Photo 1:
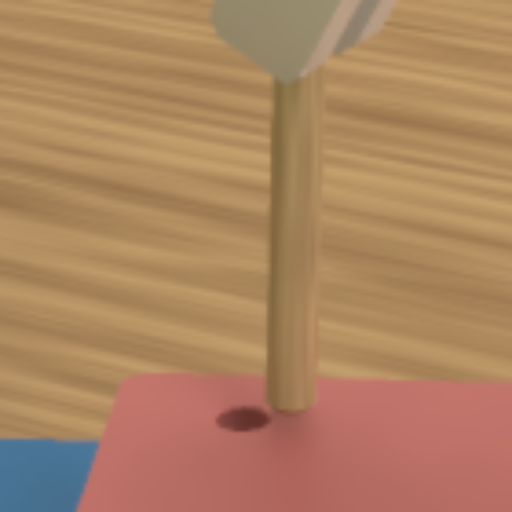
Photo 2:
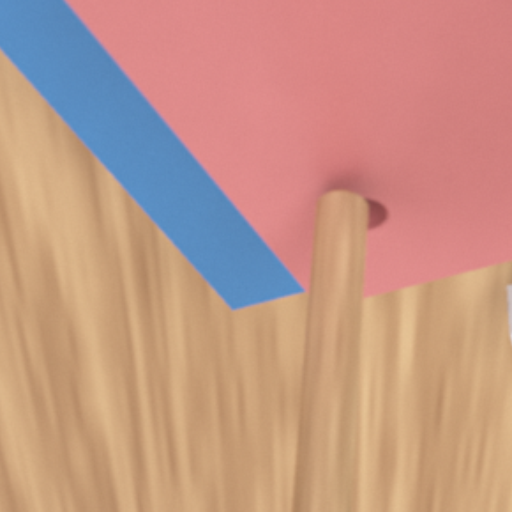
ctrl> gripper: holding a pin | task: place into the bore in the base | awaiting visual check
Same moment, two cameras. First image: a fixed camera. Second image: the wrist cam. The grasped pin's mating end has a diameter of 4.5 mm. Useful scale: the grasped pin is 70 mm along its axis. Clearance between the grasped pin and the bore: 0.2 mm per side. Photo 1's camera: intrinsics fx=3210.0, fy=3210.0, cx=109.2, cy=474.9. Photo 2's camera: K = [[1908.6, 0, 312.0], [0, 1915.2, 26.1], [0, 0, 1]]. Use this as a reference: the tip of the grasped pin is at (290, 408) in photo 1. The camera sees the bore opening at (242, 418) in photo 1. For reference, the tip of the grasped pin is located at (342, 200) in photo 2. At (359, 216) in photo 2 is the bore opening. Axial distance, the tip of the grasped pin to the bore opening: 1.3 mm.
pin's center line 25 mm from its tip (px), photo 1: (297, 136)
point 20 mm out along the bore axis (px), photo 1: (238, 208)
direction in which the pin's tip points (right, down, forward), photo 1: [0.00, 0.92, 0.39]
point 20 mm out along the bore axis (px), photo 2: (363, 420)
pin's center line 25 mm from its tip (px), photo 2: (324, 464)
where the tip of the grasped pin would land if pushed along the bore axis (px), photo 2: (342, 188)
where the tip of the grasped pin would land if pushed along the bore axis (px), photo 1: (290, 421)
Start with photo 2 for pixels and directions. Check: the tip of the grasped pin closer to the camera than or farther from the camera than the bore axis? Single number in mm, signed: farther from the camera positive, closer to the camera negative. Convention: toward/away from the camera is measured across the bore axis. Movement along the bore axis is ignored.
-4.1
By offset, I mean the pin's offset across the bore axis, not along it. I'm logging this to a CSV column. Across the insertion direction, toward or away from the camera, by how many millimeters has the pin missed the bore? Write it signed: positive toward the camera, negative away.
4.1
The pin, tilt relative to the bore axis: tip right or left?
right
